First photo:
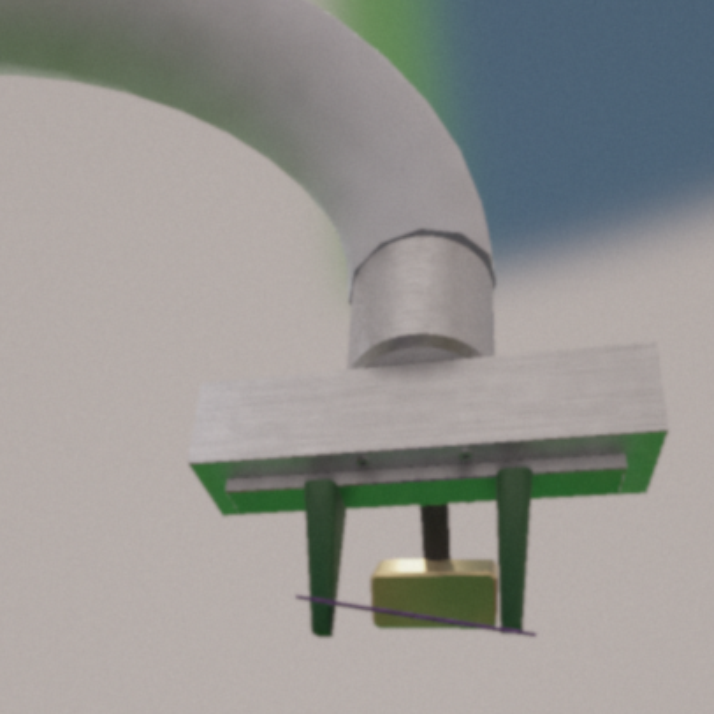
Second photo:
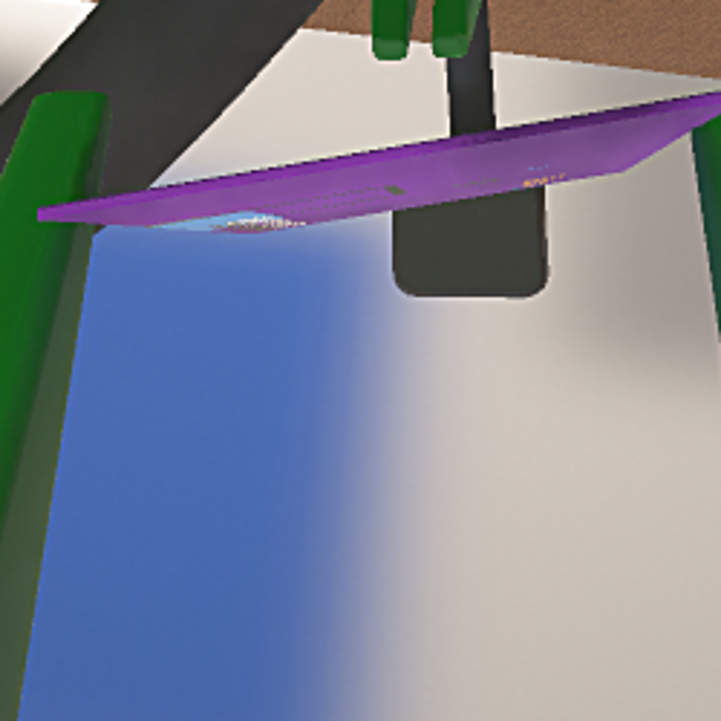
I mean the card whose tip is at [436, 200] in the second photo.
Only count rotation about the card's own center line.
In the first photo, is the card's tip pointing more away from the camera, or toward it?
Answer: toward
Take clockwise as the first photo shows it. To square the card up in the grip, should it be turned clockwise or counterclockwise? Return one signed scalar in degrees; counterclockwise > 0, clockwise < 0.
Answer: 10
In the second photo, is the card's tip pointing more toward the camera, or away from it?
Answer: away
